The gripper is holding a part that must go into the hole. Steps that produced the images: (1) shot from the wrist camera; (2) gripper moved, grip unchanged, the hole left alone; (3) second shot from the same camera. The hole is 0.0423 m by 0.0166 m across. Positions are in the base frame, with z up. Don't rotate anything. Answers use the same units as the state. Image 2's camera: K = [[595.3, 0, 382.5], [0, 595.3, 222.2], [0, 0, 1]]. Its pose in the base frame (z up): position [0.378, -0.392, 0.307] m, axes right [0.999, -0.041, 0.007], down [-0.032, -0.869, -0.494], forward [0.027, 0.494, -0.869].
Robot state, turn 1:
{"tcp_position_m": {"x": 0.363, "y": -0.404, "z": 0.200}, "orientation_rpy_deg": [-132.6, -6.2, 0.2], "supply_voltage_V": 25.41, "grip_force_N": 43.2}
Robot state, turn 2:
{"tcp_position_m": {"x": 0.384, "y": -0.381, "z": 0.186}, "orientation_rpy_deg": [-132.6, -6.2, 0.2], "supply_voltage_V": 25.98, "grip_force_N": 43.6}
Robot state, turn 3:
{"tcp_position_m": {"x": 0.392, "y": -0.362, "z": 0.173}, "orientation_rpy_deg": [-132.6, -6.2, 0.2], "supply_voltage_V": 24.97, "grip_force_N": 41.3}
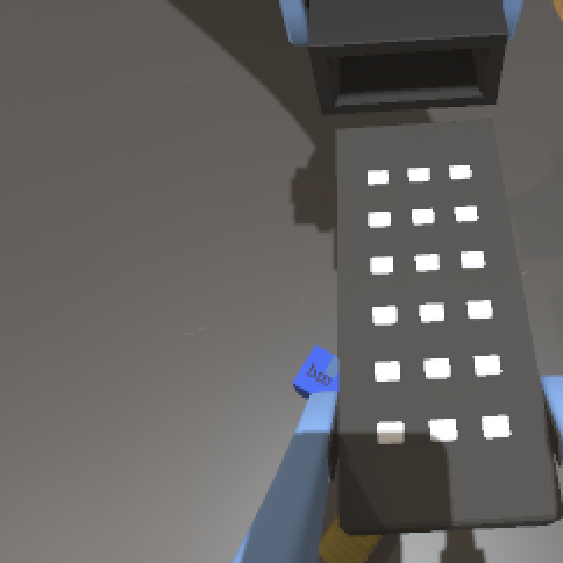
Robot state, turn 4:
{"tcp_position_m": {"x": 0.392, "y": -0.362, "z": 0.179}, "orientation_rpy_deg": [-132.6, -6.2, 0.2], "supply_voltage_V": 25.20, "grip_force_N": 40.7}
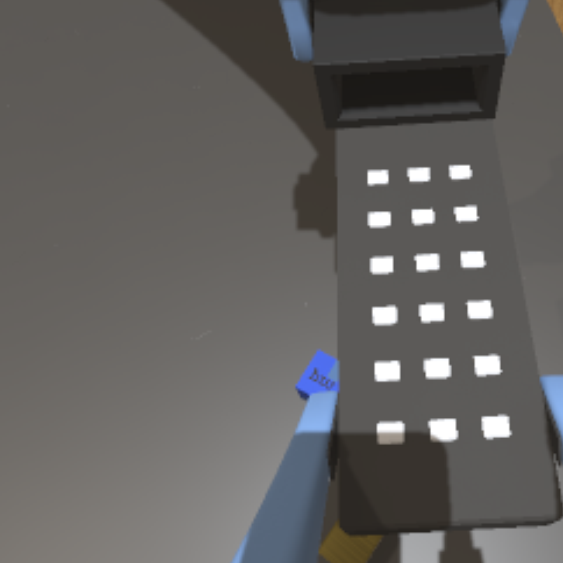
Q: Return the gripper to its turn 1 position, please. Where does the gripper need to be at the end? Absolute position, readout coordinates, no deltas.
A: {"x": 0.363, "y": -0.404, "z": 0.200}
